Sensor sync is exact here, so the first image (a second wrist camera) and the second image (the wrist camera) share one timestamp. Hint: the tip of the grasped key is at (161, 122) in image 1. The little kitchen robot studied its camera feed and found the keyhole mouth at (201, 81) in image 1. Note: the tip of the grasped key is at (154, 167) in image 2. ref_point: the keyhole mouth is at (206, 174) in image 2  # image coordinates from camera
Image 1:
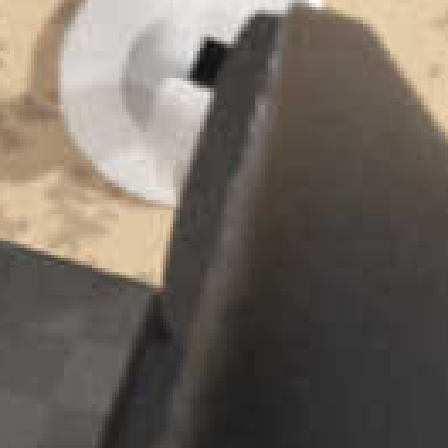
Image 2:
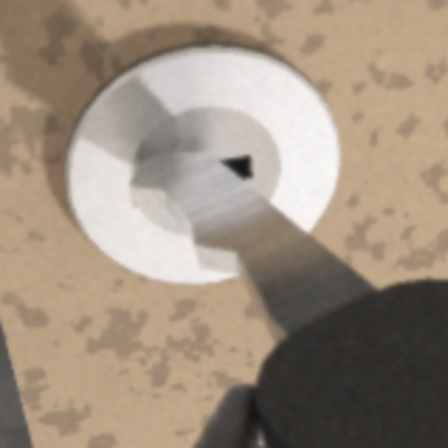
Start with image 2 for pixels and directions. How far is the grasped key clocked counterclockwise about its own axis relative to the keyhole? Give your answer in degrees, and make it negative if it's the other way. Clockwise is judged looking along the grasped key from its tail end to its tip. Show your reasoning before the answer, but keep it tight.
Across its tip, its midline runs from (142, 172) to (166, 162)
Matched to the keyhole, that would run from (142, 171) to (166, 162)
So it's rolled about 1° counterclockwise
Final answer: 1
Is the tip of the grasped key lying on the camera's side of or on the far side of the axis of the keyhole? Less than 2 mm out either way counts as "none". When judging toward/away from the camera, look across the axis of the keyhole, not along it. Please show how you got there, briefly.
Image 2: tip at (154, 167), keyhole at (206, 174)
Image 1: tip at (161, 122), keyhole at (201, 81)
Let g be the gap along the axis, d the offset away from image 2's camera, and s the offset to the right in image 2
s ≈ -4.5 mm
In image 2 it looks -2.0 mm out along the axis: 0.54 g + 0.84 d + 0.03 s = -2.0
In image 1 it looks -4.0 mm across the axis (right is positive): 0.94 d + 0.34 s = -4.0
Solving: g = 0.6 mm, d = -2.6 mm
Final answer: camera's side
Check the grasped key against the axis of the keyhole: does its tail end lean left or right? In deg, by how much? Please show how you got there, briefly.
Tip at (154, 167)
30 mm back along its center line: (340, 328)
If it were straight, that would be at (206, 375)
The difference has a component of 142.7 px right
At about 13.25 px/mm, that's 142.7 / 13.25 = 10.8 mm
Its tail end leans asin(10.8 / 30) = 21° that way, so its tip points left
Final answer: 21° right
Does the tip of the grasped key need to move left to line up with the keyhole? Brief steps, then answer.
Tip at (154, 167), keyhole at (206, 174)
Gap along the axis ≈ 0.6 mm
Pushed straight in, it lands at (153, 163)
Its miss has a component of 48.1 px left
Scale that way ≈ 10.7 px/mm
Offset = 48.1 / 10.7 = 4.5 mm
Final answer: no
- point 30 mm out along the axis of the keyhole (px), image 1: (219, 247)
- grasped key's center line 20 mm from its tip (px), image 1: (194, 144)
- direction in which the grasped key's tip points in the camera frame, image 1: [-0.19, 0.04, 0.98]
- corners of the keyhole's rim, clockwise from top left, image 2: (158, 170), (251, 154), (253, 177), (162, 194)
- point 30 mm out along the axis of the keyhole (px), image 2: (269, 379)
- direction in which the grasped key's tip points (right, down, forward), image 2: [-0.57, -0.44, 0.69]
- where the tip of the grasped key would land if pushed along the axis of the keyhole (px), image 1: (160, 119)
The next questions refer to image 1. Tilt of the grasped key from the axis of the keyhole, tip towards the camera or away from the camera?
away
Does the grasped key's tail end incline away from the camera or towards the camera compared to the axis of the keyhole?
towards
